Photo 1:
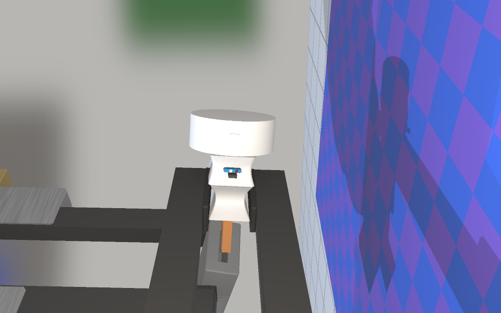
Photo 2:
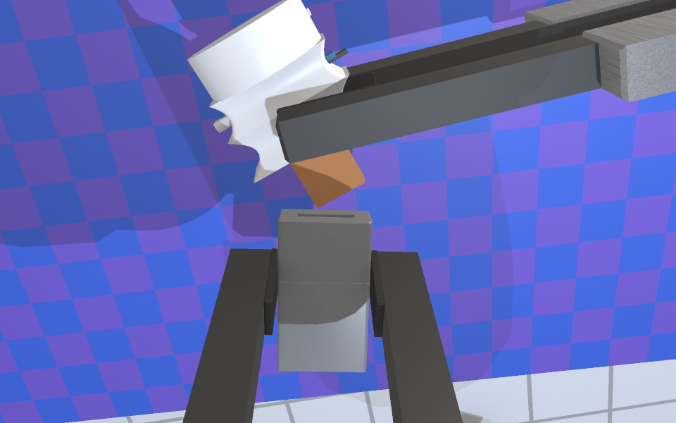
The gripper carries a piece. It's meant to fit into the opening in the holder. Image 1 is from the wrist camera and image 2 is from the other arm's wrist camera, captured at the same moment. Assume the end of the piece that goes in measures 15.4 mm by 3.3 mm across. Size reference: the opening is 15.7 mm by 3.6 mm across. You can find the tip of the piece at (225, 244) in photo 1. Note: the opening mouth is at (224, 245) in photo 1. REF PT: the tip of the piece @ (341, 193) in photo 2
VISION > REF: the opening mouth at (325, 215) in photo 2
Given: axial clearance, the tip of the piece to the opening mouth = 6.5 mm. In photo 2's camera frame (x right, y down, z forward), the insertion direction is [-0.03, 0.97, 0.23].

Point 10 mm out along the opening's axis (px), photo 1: (228, 230)
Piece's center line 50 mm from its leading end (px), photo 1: (233, 118)
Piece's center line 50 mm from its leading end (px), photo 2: (244, 30)
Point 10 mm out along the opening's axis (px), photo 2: (326, 180)
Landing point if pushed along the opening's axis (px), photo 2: (340, 215)
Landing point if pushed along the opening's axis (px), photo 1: (222, 254)

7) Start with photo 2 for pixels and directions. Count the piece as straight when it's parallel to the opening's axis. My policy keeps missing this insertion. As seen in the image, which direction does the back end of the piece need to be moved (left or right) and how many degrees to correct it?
Right, 31 degrees

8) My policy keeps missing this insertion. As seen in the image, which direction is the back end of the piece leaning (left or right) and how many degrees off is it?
Left, 31 degrees

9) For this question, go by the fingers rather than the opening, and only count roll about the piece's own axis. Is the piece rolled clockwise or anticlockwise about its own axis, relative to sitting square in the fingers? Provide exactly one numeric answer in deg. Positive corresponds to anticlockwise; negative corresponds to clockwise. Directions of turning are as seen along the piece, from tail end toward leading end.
2

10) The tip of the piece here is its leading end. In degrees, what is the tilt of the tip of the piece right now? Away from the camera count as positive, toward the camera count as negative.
+10°
